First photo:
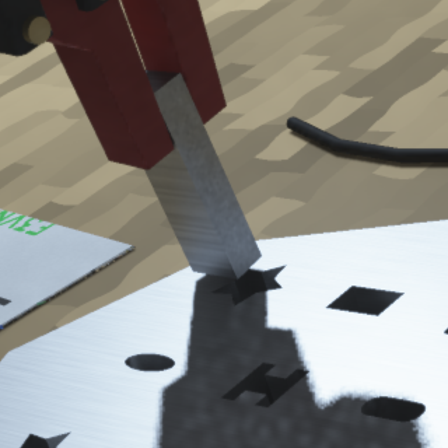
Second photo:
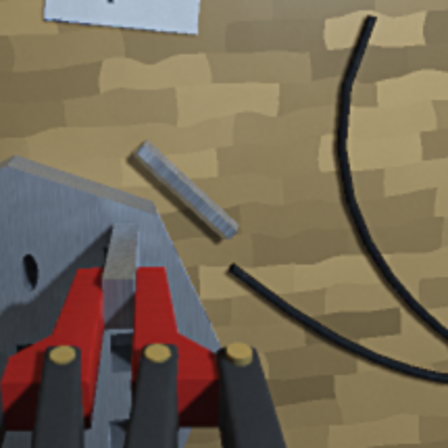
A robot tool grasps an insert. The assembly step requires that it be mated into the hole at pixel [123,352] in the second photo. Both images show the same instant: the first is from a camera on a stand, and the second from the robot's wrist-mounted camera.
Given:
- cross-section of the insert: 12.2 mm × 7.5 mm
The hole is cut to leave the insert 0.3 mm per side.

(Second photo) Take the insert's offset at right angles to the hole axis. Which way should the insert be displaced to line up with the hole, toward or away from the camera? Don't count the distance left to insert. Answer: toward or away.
away
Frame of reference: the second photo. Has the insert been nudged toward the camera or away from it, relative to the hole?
Toward it
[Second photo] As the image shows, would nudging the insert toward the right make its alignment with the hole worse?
Yes
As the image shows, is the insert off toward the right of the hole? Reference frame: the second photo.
Yes
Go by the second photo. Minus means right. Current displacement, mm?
-5.5 mm
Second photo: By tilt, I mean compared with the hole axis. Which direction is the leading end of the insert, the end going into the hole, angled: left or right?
right
